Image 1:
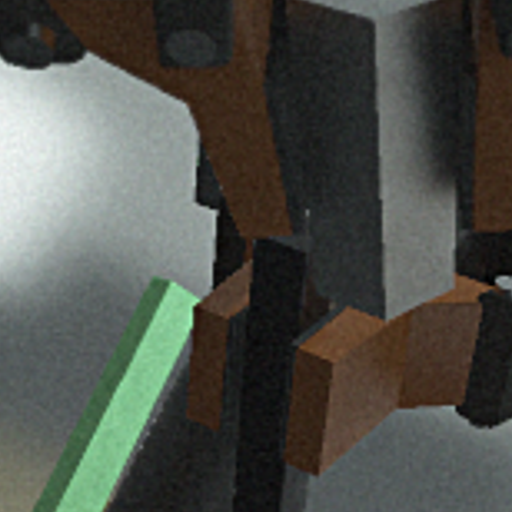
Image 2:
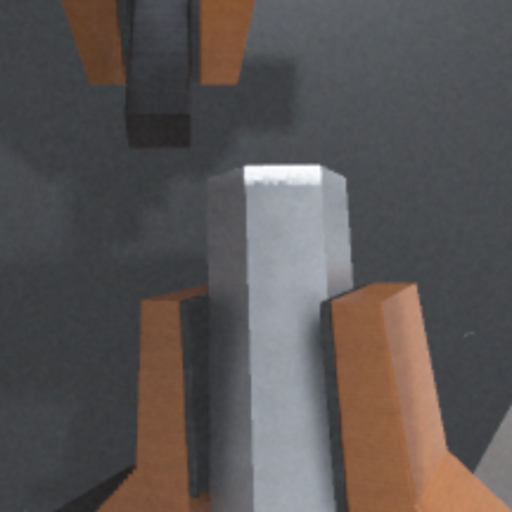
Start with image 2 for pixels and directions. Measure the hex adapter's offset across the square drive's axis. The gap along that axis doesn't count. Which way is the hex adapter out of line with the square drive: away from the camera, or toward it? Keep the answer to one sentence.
It is out of line away from the camera.

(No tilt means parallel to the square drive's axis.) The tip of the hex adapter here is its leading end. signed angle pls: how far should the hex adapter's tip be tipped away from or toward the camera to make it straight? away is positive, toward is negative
+19°

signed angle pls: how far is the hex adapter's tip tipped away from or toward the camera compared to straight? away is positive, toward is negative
-19°

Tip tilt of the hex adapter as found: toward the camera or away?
As found, the tip is tilted 19° toward the camera.

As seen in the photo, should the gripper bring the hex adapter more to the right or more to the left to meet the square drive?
It should bring it more to the left.

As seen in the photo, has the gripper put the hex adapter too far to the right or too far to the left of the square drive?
It has put it too far to the right.

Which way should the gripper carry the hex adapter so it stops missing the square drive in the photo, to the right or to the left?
It should carry it to the left.
